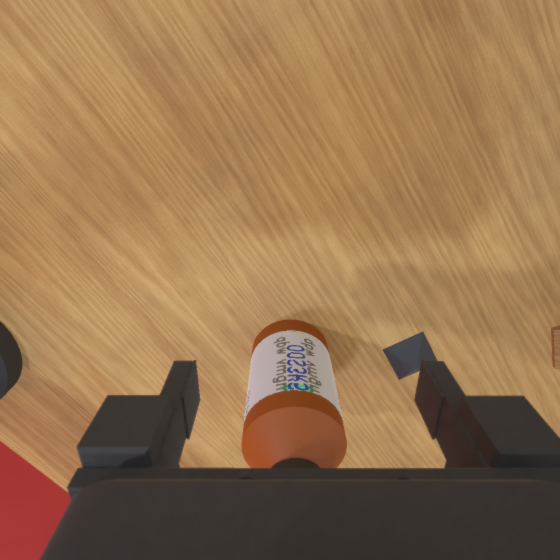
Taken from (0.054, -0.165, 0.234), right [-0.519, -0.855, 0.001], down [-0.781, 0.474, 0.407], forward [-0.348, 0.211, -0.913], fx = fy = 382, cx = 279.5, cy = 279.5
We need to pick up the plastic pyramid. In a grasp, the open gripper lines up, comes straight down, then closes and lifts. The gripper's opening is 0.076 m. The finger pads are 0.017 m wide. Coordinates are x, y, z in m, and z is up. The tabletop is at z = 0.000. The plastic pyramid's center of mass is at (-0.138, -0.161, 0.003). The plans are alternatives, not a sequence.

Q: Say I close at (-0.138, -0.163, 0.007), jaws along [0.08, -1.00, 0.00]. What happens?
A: It slips out of the fingers as they lift.

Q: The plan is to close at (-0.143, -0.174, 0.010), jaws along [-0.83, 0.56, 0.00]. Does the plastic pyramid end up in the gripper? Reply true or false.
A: false
